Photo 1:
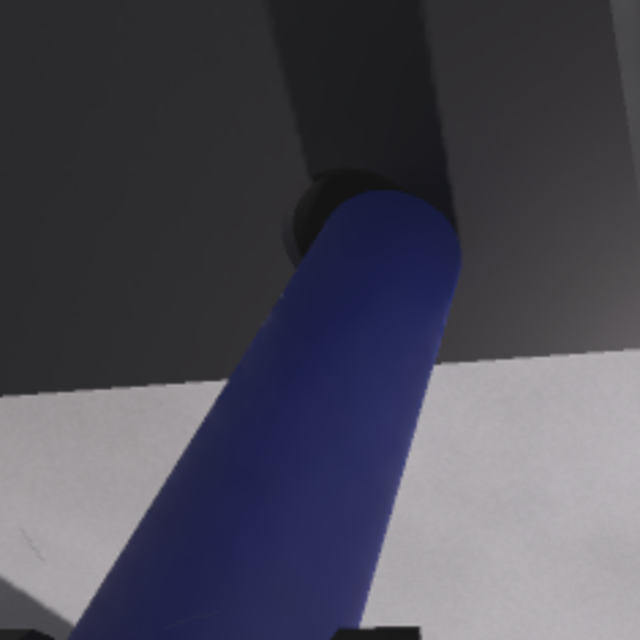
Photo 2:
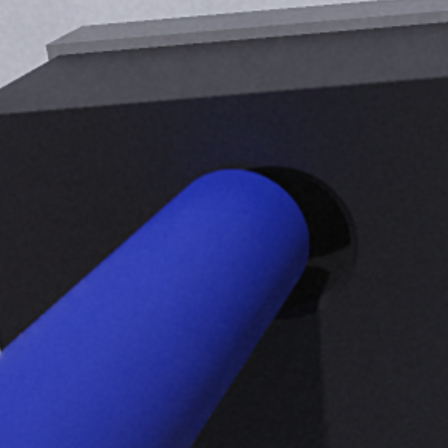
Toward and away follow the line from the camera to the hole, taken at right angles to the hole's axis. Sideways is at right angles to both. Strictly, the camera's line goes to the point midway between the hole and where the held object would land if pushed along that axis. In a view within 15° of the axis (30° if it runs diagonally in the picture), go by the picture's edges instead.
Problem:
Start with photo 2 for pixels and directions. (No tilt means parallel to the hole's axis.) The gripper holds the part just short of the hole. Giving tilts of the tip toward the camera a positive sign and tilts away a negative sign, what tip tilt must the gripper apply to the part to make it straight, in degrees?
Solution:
-4°
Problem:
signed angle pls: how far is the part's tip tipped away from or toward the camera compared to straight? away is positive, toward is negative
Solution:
-4°
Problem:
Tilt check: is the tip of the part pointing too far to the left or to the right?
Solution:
right
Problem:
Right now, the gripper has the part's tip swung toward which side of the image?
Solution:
Right
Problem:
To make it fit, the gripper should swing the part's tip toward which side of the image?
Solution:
Left
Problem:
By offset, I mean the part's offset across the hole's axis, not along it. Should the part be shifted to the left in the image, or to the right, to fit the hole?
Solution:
It should be shifted to the right.
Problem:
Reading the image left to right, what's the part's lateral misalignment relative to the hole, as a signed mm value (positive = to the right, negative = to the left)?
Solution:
-3.0 mm
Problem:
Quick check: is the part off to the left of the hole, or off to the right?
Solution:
It's off to the left.
